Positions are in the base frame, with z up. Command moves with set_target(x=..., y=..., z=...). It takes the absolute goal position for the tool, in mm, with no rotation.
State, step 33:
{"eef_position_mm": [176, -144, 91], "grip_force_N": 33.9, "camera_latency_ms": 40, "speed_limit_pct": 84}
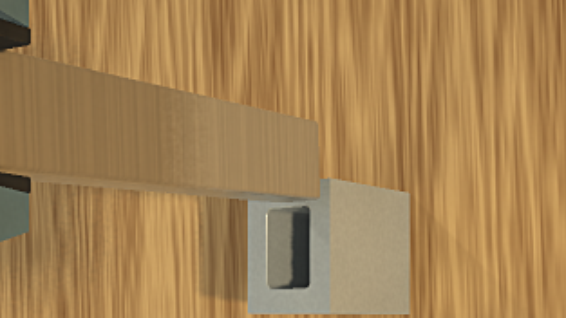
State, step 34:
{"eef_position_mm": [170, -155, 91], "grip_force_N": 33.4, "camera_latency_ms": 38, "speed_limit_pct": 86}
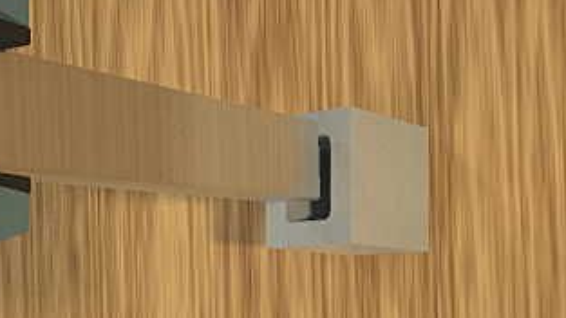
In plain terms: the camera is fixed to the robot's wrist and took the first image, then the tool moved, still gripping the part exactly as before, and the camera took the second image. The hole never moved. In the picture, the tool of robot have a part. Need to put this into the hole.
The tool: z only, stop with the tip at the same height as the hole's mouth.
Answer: set_target(x=170, y=-155, z=89)
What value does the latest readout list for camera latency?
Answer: 38 ms
